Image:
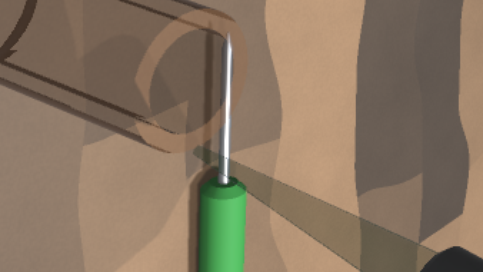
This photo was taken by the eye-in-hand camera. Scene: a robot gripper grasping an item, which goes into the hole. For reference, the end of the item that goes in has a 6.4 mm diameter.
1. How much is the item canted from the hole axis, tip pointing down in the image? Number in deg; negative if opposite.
-6

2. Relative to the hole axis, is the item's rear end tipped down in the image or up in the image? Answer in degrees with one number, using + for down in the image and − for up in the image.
6

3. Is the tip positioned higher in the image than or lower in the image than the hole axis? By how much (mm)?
lower, 7.4 mm

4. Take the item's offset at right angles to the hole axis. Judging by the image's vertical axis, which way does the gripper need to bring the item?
Up

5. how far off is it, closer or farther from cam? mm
closer, 1.9 mm
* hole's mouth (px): (193, 81)
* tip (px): (197, 150)
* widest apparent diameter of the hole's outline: 112 px
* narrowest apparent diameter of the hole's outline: 76 px
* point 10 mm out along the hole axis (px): (255, 104)

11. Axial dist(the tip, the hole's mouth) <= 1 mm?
no
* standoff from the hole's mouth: 6.5 mm
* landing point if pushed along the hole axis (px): (157, 133)
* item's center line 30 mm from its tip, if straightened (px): (404, 234)
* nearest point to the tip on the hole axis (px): (233, 96)
